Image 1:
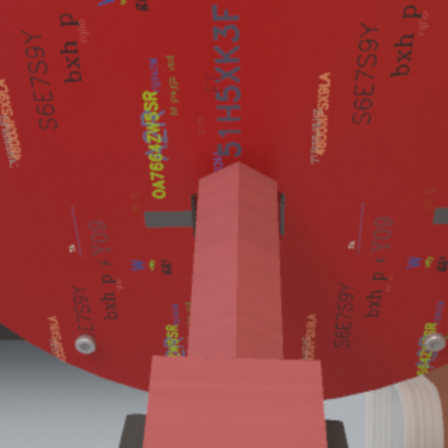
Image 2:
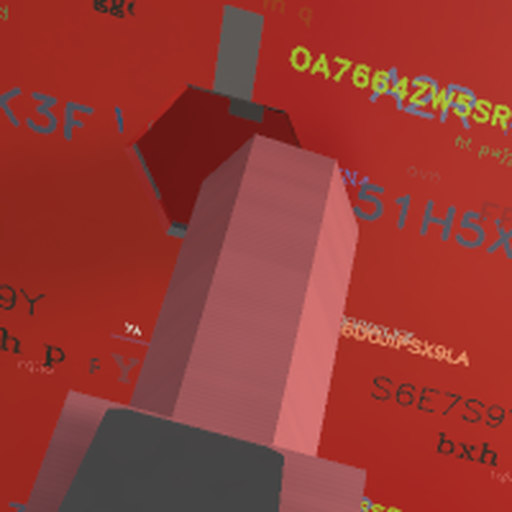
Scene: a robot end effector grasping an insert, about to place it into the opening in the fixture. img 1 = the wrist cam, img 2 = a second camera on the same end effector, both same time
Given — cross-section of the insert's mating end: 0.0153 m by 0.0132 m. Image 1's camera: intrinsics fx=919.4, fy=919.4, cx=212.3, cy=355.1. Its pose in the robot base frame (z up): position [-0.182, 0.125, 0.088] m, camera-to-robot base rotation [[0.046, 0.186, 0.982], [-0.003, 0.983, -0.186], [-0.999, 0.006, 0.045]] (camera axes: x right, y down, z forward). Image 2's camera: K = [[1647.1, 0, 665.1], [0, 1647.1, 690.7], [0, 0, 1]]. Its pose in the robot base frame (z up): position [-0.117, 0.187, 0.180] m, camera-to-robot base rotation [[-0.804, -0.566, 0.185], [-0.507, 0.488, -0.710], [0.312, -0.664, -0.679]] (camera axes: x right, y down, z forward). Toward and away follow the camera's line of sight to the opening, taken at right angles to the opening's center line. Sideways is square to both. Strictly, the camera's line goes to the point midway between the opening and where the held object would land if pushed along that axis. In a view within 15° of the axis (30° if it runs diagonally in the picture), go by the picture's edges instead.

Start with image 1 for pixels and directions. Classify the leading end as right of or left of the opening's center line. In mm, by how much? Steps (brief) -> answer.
Leading end at [237, 197], opening at [238, 216]
Gap along the axis ≈ 2.4 mm
Pushed straight in, it lands at [237, 189]
Its miss has a component of 1.1 px left
Scale that way ≈ 5.63 px/mm
Offset = 1.1 / 5.63 = 0.2 mm
So: left, 0.2 mm

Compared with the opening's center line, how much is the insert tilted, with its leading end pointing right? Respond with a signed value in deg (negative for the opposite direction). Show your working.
Leading end at [237, 197]
50 mm back along its center line: [233, 415]
If it were straight, that would be at [233, 415]
The difference has a component of 0.0 px left
At about 7.39 px/mm, that's 0.0 / 7.39 = 0.0 mm
Its back end leans asin(0.0 / 50) = 0° that way
So: 0

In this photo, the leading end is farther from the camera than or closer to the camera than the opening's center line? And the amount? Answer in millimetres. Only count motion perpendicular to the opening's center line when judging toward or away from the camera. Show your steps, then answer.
Image 1: leading end at [237, 197], opening at [238, 216]
Image 2: leading end at [282, 203], opening at [224, 174]
Let g be the gap along the axis, d the offset away from image 1's camera, and s the offset to the right in image 1
s ≈ -0.2 mm
In image 1 it looks -3.3 mm out along the axis: 0.6 g + 0.8 d = -3.3
In image 2 it looks 5.9 mm across the axis (right is positive): -0.99 d + 0.1 s = 5.9
Solving: g = 2.5 mm, d = -6.0 mm
So: closer, 6.0 mm

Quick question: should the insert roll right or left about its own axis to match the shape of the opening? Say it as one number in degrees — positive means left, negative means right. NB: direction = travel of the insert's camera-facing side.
+3
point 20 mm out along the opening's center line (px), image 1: [237, 290]
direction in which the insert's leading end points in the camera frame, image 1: [0.03, -0.71, 0.70]
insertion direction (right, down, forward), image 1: [0.03, -0.71, 0.70]
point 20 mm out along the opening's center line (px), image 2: [189, 287]
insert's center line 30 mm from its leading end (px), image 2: [235, 385]
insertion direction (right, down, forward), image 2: [-0.03, -0.72, 0.69]
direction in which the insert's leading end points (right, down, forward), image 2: [-0.03, -0.72, 0.69]
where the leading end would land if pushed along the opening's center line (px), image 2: [285, 190]
